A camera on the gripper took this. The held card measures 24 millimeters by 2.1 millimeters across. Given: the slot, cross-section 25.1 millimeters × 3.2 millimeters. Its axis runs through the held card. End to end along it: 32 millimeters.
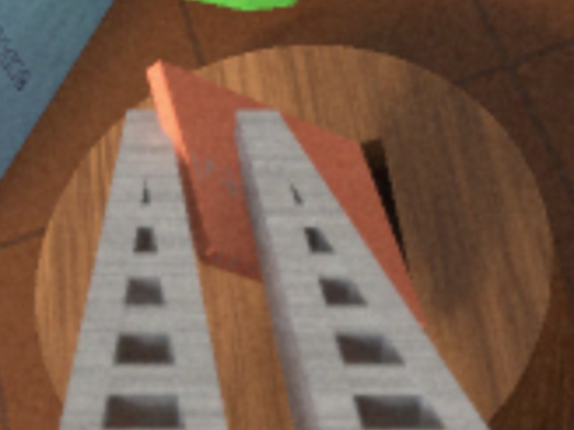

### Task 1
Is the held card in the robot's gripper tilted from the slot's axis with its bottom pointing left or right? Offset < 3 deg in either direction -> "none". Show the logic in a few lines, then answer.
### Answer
Bottom at [385, 235]
30 mm back along its center line: [191, 161]
If it were straight, that would be at [326, 89]
The difference has a component of 153.9 px left
At about 10.14 px/mm, that's 153.9 / 10.14 = 15.2 mm
Its top leans asin(15.2 / 30) = 30° that way, so its bottom points right
So: right

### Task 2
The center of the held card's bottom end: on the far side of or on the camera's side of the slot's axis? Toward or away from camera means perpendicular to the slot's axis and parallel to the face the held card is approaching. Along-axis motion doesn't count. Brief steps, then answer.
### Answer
Bottom at [385, 235], slot at [386, 233]
Gap along the axis ≈ 2.9 mm
Pushed straight in, it lands at [390, 248]
Its miss has a component of 15.5 px towards the camera
Scale that way ≈ 7.95 px/mm
Offset = 15.5 / 7.95 = 1.9 mm
So: camera's side

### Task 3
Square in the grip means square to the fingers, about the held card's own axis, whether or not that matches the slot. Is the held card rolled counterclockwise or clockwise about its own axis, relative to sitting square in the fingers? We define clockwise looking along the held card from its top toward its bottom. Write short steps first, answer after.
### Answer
Across its bottom, its midline runs from [378, 240] to [392, 230]
Square in the fingers, that would run from [378, 238] to [393, 232]
So it's rolled about 13° counterclockwise
So: counterclockwise

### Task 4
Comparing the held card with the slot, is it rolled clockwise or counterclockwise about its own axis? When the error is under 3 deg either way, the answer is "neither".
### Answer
counterclockwise

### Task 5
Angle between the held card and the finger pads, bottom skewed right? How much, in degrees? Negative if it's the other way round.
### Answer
52

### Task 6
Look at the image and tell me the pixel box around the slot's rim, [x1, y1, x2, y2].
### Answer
[355, 137, 421, 336]

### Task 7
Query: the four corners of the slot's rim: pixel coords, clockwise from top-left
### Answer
[355, 143], [381, 137], [421, 331], [392, 336]

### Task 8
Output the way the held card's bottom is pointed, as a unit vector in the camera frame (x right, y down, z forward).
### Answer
[0.79, 0.34, 0.51]

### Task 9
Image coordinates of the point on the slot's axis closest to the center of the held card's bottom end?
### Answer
[381, 220]

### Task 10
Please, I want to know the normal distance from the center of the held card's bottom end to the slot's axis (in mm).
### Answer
2.0 mm
